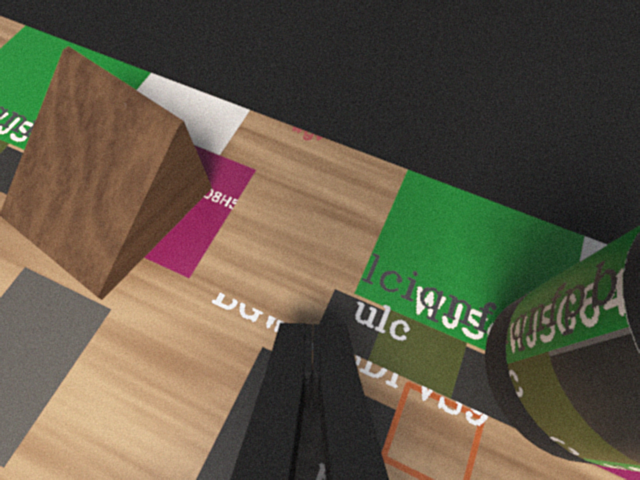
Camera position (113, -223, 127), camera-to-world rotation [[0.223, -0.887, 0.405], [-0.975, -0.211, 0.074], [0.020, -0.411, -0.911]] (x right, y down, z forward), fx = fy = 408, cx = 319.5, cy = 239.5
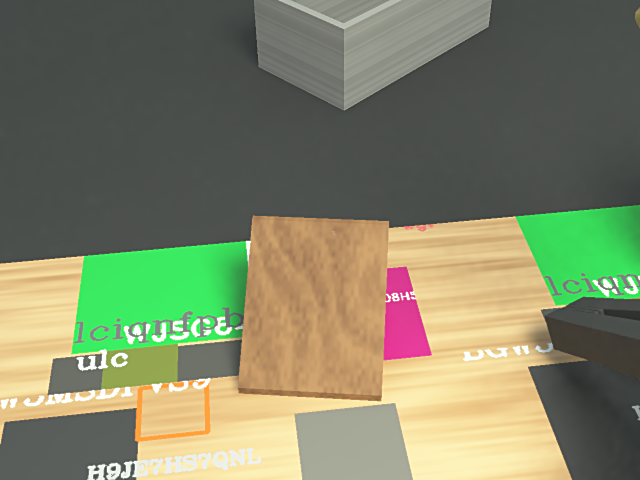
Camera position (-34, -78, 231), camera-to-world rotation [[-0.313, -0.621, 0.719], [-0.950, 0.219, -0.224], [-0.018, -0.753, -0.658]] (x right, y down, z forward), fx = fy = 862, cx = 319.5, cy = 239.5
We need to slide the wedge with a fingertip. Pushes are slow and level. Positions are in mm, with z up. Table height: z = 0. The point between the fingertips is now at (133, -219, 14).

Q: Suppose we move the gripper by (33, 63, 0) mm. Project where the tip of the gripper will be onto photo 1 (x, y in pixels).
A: (141, 191)

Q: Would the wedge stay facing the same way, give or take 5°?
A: Yes

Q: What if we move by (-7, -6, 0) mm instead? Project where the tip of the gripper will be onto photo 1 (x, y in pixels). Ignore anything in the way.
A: (327, 372)
